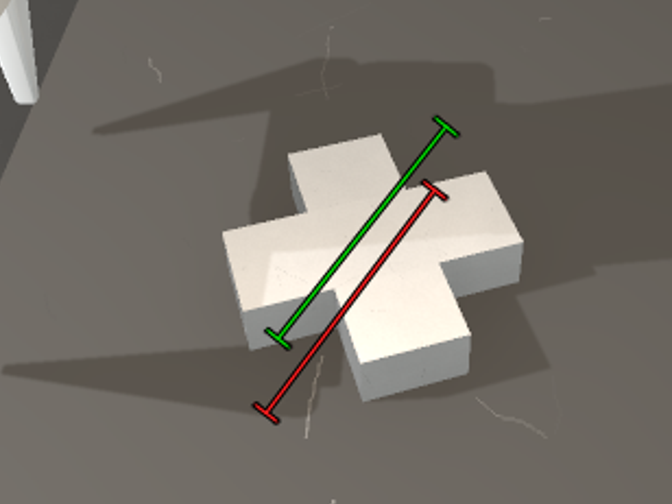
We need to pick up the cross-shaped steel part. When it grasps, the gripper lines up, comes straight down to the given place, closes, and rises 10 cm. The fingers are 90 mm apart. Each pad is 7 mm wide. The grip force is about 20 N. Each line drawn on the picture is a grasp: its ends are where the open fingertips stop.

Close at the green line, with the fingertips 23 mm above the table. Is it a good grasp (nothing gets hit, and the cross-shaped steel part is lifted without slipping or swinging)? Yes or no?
No
